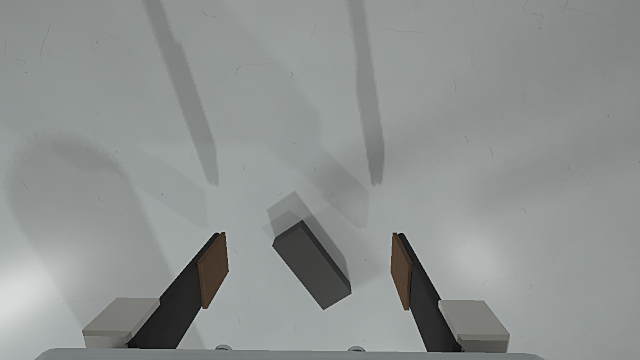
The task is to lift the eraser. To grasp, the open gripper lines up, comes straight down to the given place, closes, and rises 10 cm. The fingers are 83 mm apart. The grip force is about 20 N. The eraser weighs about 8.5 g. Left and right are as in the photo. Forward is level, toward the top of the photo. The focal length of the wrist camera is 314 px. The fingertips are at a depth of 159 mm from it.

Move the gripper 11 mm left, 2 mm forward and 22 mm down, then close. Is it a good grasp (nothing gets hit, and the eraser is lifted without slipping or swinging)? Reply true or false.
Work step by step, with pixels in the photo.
Open fingertips: (220, 231) and (365, 231)
Their height above the table: 2 mm
Way in: clear.
The fingers overlap it by 8 mm from their tips.
Width at the pads: 27 mm
Once gripped, the pads press on it about 10° from head-on.
Weight: about 8.5 g
Center of mass: (312, 265), 19 mm horizontally from the middle of where it's gripped
The pads can hold that.
Answer: true

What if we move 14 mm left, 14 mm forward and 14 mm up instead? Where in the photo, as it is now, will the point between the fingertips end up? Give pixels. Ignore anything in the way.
(275, 238)

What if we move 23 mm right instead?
(353, 252)

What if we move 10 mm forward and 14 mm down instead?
(310, 222)

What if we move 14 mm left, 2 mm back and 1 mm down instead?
(282, 254)
